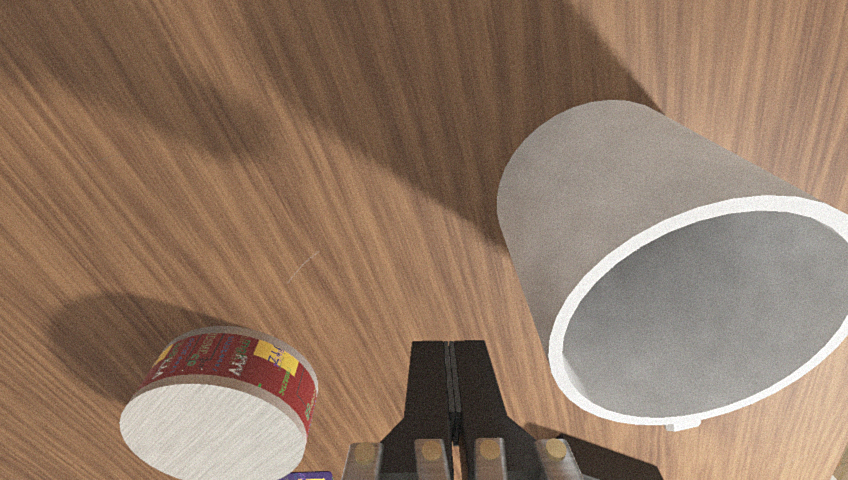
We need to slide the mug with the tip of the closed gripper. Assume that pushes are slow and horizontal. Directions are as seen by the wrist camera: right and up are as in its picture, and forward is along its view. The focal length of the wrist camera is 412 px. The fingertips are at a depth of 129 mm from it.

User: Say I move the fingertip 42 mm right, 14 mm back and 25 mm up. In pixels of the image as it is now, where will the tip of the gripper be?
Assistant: [601, 285]

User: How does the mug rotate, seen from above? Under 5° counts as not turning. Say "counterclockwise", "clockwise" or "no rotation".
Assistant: clockwise
